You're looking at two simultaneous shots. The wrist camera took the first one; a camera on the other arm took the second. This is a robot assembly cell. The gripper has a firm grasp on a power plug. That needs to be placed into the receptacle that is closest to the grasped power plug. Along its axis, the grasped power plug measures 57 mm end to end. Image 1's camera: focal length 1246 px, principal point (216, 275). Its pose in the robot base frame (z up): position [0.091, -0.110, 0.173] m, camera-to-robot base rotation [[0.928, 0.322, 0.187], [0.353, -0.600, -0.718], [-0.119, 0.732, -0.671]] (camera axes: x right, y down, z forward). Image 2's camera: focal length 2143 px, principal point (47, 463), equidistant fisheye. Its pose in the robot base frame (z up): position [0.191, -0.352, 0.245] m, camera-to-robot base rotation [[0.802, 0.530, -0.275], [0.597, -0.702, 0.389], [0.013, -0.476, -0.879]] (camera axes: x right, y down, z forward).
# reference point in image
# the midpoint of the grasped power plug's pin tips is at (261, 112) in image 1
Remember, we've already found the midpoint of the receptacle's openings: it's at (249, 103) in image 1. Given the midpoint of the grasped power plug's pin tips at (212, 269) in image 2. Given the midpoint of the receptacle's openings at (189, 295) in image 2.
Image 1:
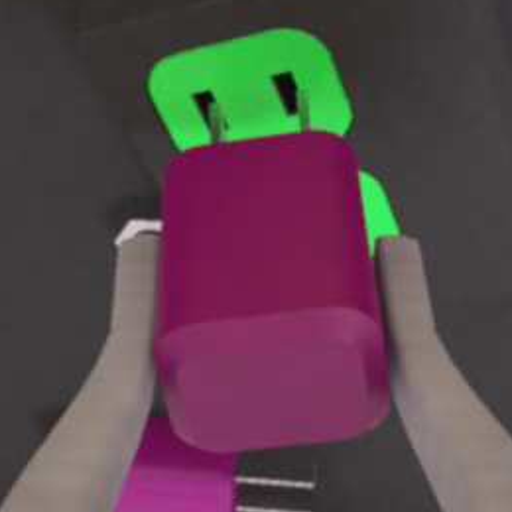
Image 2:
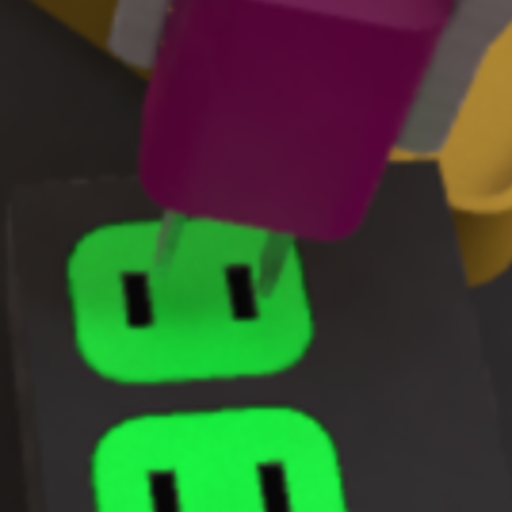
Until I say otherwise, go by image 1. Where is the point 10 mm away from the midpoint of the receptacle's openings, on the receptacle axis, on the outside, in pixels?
(242, 147)
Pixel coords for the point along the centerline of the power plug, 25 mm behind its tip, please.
(266, 219)
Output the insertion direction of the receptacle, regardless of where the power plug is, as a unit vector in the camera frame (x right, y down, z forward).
[0.12, -0.73, 0.67]
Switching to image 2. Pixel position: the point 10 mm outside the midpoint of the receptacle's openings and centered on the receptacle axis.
(195, 249)
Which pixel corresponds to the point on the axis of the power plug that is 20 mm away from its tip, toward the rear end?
(251, 162)
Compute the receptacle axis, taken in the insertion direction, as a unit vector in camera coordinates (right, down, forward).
[-0.01, 0.48, 0.88]
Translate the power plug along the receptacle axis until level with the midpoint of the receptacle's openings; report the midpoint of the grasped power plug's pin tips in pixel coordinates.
(210, 288)
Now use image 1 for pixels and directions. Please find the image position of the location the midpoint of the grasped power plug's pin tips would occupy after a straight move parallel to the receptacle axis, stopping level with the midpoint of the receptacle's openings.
(263, 95)
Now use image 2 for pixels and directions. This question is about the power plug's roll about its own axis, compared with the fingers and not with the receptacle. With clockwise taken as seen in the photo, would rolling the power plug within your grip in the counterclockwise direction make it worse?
Yes
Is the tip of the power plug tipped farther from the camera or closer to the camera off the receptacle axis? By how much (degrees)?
5° closer
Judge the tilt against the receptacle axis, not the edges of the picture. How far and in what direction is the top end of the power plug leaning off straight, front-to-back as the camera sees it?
5° away from the camera
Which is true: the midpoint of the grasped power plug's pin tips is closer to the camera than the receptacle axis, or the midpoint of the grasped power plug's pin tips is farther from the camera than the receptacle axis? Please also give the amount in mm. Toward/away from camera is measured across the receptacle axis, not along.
1.4 mm farther
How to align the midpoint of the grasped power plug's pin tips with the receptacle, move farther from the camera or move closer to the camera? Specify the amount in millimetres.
1.4 mm closer
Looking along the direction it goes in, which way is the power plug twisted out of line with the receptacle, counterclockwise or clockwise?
It's twisted 11° clockwise out of line.
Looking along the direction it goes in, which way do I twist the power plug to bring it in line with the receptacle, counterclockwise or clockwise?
Twist it 11° counterclockwise.
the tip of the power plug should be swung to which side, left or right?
right
